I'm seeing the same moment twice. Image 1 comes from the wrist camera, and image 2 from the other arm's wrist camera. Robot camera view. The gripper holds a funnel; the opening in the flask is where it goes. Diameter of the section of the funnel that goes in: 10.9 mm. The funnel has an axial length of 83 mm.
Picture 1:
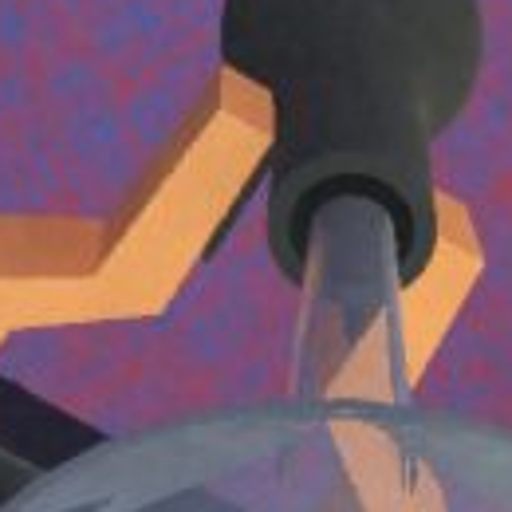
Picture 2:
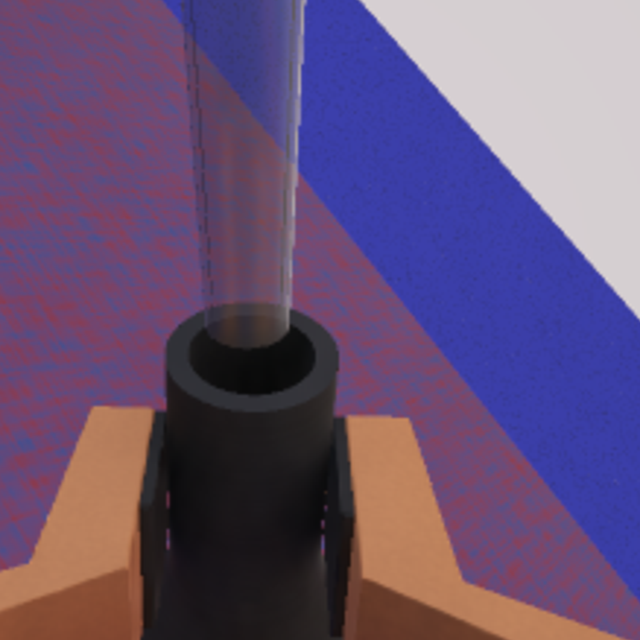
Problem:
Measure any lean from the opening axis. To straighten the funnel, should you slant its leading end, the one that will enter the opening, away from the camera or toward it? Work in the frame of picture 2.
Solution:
away
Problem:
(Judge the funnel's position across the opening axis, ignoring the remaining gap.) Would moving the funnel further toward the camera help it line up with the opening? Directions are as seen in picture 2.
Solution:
Yes
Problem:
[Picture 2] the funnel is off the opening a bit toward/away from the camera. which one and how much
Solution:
away, 1.0 mm
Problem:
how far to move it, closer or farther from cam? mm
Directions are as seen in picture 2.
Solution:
closer, 1.0 mm
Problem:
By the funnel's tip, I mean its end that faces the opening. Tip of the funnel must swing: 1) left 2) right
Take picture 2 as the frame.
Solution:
1
